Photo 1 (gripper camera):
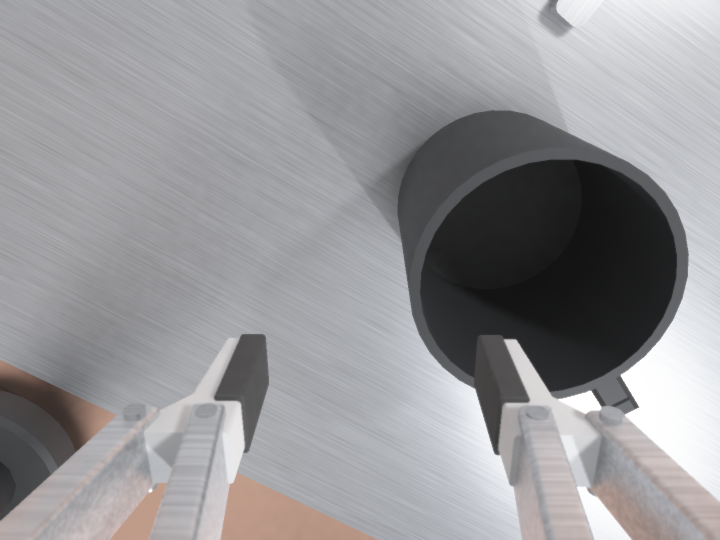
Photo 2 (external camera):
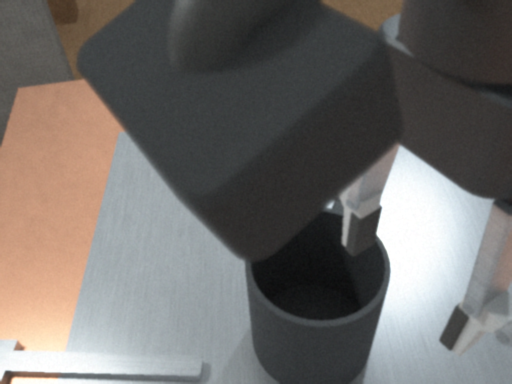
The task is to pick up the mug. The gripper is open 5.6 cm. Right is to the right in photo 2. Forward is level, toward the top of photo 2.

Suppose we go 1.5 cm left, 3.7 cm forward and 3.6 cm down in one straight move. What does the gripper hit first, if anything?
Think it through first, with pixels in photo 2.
Path of the gripper's tip: [404, 287] to [355, 267]
Height above the table: 12.7 cm to 9.1 cm
Nothing is in the way.
Answer: Nothing
